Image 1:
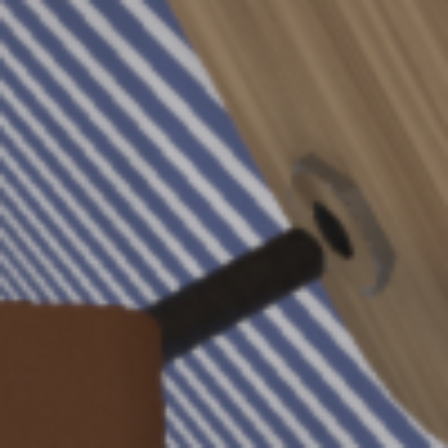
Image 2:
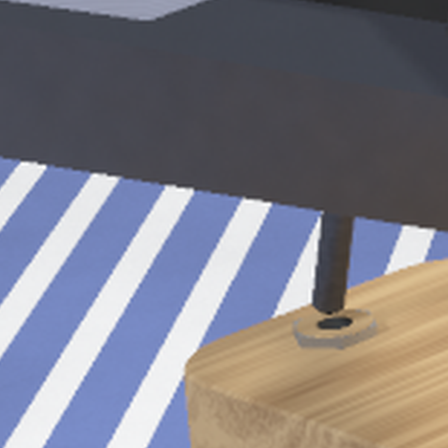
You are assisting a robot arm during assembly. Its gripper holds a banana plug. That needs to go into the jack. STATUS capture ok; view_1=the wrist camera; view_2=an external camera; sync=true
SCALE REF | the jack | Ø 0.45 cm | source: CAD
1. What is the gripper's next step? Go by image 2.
Tilt the banana plug's tail end 10.7 deg left and 5.5 deg to the far side, pivoting on its tip. Shift the banana plug 0.7 mm right. Then guide it straight in.
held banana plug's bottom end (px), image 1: (311, 249)
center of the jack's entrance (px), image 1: (332, 230)
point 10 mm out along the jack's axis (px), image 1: (211, 306)
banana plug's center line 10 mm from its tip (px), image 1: (195, 313)
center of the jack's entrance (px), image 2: (334, 323)
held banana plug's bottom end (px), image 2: (327, 309)
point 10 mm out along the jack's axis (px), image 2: (327, 244)
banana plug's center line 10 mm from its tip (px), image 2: (336, 232)
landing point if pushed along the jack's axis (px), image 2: (328, 323)
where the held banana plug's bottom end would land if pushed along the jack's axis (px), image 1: (332, 236)
